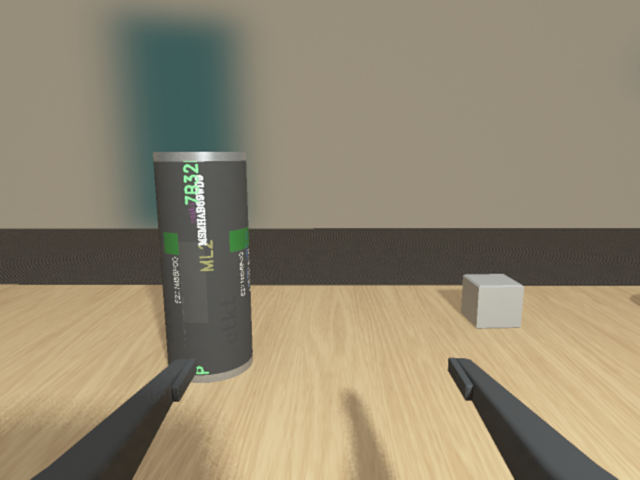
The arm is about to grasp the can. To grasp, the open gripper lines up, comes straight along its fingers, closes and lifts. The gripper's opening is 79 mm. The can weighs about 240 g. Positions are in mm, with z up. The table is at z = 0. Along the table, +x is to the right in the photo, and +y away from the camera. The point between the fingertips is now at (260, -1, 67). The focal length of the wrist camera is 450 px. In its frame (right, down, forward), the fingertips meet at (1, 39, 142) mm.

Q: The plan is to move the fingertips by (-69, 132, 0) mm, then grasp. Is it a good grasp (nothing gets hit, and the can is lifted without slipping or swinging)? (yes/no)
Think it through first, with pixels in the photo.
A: Open fingertips: (141, 265) and (271, 265)
Their height above the table: 67 mm
Way in: clear.
The fingers overlap it by 19 mm from their tips.
Width at the pads: 49 mm
Once gripped, the pads press on it about 20° from head-on.
Weight: about 240 g
Center of mass: (206, 262)
The pads can hold that.
Answer: yes
